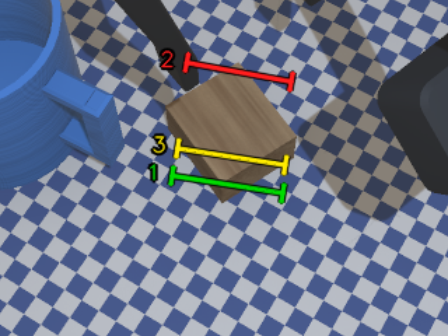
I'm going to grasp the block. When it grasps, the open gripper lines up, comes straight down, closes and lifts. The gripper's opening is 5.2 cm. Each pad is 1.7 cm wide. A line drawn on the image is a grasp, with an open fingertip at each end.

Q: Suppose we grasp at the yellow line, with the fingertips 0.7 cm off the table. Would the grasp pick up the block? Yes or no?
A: No
